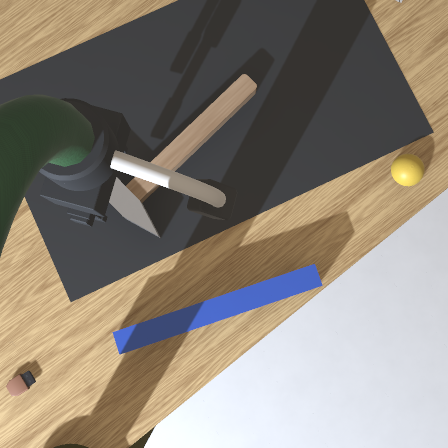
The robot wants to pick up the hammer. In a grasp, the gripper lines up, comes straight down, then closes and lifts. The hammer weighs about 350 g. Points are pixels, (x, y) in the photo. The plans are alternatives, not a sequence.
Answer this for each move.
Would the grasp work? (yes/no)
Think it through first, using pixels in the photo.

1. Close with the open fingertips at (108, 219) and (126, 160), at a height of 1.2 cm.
Way in: clear.
The fingers overlap it by 1.2 cm from their tips.
Width at the pads: 3.3 cm
Once gripped, the pads press on it about 10° from head-on.
Weight: about 350 g
Center of mass: (131, 192), 1.5 cm horizontally from the middle of where it's gripped
The pads can hold that.
Answer: yes

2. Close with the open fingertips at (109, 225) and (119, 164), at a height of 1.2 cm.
Way in: clear.
The fingers overlap it by 1.2 cm from their tips.
Width at the pads: 3.7 cm
Once gripped, the pads press on it about 5° from head-on.
Weight: about 350 g
Center of mass: (131, 192), 1.7 cm horizontally from the middle of where it's gripped
The pads can hold that.
Answer: yes
